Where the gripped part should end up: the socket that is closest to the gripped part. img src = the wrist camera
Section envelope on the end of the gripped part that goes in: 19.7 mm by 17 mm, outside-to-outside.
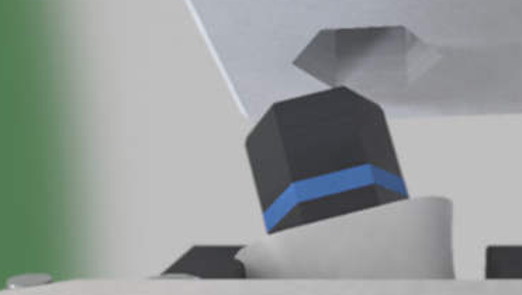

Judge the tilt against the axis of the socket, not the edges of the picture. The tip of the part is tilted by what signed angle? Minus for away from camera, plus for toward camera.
-2°
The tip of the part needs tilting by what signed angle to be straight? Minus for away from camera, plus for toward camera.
+2°
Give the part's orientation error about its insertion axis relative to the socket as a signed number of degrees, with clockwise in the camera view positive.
4°
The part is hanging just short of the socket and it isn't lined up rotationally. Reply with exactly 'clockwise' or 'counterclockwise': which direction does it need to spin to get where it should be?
counterclockwise
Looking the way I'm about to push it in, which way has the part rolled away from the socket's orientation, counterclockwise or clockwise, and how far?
Clockwise, 4°.
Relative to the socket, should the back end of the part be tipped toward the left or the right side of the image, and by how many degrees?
Toward the left side, 14 degrees
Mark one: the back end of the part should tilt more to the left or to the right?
left
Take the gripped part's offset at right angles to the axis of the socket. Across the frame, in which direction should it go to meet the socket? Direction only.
right
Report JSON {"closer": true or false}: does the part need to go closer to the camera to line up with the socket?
{"closer": true}
